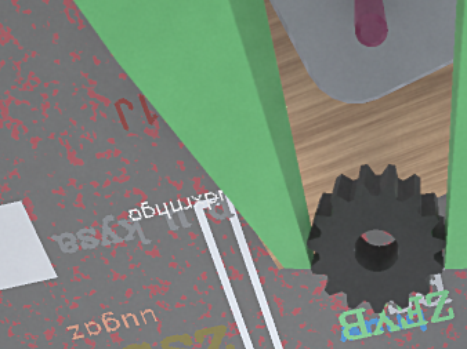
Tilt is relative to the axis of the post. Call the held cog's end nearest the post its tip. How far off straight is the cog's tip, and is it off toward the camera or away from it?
4°, away from the camera
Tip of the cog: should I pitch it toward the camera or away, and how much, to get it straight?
Toward, 4°
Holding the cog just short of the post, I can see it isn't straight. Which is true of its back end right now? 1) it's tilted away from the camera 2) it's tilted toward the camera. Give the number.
2
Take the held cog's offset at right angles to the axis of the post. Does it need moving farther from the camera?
No.
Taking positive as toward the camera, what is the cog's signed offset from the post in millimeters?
-27 mm
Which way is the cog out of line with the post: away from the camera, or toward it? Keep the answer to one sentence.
It is out of line away from the camera.
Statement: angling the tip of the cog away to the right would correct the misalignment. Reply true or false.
false
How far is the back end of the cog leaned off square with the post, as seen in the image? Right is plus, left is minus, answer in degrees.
-4°
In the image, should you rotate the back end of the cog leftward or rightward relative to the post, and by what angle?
Rightward, 4°
